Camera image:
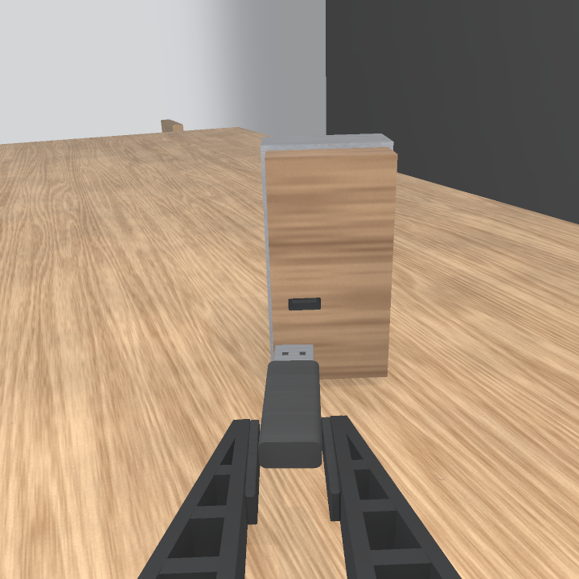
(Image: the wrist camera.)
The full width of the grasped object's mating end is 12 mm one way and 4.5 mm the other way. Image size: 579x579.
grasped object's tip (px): (294, 350)
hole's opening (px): (304, 304)
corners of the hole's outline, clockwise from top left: (288, 298), (320, 297), (320, 309), (288, 310)
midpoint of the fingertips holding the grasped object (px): (290, 431)
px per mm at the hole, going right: 2.6
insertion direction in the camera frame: [-0.02, -0.39, 0.92]
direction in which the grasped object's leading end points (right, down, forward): [0.02, -0.41, 0.91]
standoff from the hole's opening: 39 mm
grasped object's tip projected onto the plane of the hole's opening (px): (291, 300)
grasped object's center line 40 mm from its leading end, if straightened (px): (298, 428)

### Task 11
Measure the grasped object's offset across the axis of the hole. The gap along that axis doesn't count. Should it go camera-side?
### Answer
No.

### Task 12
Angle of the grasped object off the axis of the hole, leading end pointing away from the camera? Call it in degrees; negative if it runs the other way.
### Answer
-1

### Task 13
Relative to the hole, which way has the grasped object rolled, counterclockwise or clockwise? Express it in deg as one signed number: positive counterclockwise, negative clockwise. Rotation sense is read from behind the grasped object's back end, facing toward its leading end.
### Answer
0

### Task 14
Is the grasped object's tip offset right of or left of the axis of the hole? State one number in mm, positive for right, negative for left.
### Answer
-5
